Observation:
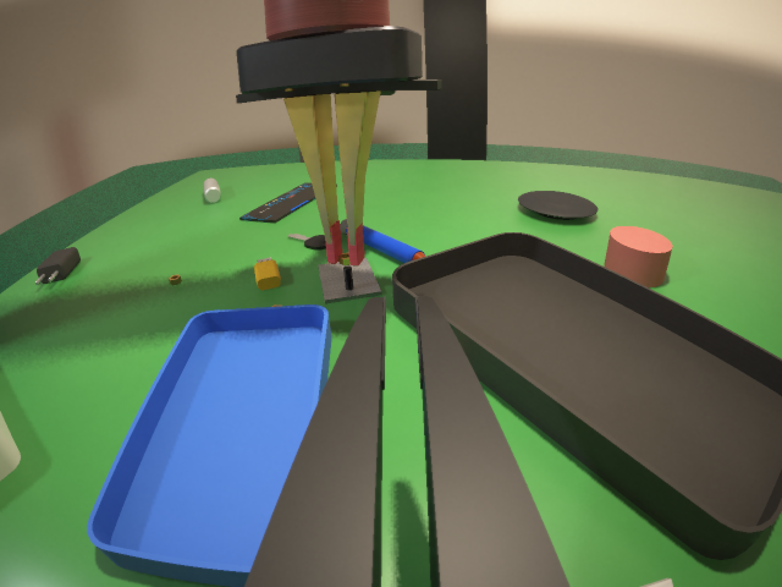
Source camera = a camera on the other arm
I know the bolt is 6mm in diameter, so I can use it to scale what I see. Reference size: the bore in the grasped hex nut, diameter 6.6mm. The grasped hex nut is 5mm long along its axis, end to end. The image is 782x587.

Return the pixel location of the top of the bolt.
(347, 267)

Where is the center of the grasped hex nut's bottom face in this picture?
(346, 262)

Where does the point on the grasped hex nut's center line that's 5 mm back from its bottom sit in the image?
(346, 255)

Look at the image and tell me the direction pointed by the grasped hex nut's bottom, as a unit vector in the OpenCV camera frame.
[0.04, 0.87, 0.49]

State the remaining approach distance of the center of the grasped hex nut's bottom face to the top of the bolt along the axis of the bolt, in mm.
4.0 mm

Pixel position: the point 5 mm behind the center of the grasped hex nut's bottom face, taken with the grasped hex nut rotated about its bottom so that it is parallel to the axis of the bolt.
(346, 255)

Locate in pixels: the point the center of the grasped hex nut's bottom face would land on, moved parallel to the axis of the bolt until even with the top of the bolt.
(347, 267)
